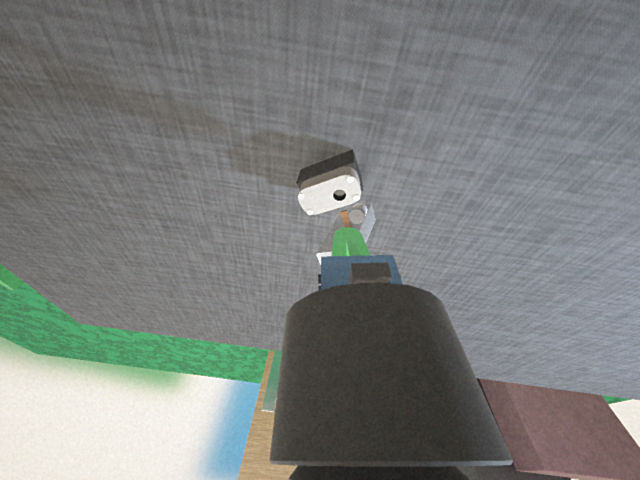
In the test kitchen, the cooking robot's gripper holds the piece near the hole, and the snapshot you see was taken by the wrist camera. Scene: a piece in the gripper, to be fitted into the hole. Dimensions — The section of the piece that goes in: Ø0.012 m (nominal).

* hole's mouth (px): (339, 195)
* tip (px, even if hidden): (359, 209)
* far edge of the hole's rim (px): (339, 201)
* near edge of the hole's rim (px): (339, 189)
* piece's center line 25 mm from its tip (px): (352, 224)
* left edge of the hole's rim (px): (332, 195)
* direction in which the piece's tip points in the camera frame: [0.34, -0.52, 0.78]
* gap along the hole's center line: 29.0 mm
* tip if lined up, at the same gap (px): (339, 213)
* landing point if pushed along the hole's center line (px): (358, 191)

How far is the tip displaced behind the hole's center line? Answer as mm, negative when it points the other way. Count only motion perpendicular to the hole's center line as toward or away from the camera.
-3.0

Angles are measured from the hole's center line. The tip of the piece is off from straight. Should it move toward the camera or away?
toward
